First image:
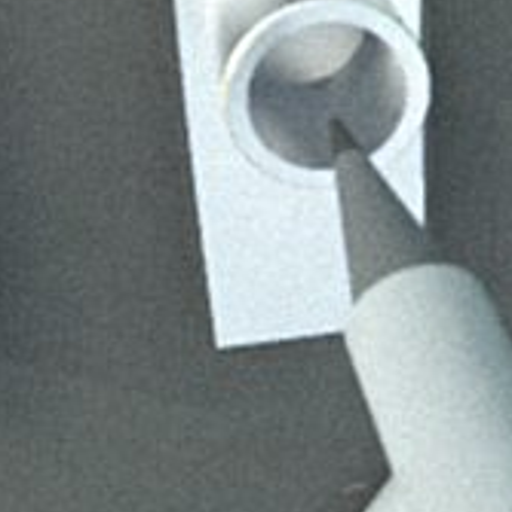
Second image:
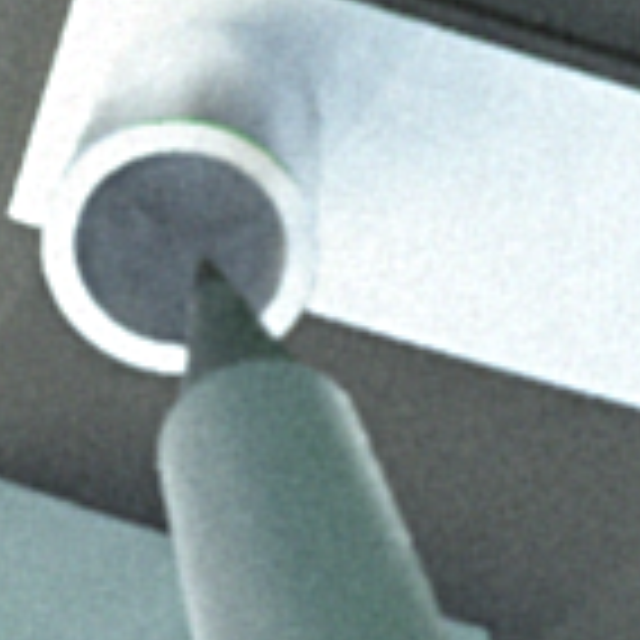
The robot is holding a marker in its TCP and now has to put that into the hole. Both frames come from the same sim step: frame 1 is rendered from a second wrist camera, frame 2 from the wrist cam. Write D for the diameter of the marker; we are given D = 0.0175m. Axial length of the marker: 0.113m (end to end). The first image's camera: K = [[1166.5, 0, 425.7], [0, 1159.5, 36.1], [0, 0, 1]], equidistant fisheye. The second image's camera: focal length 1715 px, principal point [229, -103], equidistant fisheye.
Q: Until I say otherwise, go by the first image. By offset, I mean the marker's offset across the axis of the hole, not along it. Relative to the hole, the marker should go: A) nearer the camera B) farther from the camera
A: A
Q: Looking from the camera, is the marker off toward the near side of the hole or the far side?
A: Far side
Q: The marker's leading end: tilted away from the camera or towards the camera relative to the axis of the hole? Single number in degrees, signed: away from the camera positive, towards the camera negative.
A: -11
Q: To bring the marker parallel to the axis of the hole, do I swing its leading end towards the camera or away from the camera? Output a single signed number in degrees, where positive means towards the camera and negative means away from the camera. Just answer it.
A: -11
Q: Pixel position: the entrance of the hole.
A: [328, 98]
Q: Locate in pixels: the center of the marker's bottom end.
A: [333, 121]
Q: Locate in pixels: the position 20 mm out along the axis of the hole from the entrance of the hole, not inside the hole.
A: [352, 160]
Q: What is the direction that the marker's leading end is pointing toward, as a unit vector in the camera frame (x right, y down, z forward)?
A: [-0.30, -0.51, 0.81]
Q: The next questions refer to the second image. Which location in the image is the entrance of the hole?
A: [179, 250]
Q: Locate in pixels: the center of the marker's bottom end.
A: [204, 264]
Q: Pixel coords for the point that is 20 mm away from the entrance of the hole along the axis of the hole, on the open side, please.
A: [162, 328]
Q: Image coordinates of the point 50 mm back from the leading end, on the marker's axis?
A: [274, 496]
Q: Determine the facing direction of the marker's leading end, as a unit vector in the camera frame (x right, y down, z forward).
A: [-0.13, -0.19, 0.97]
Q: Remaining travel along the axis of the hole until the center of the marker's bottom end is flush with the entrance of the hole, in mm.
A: 2.1 mm
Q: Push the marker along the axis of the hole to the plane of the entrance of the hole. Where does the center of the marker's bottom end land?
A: [205, 256]
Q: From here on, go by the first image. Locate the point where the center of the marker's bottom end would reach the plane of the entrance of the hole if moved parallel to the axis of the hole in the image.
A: [331, 115]
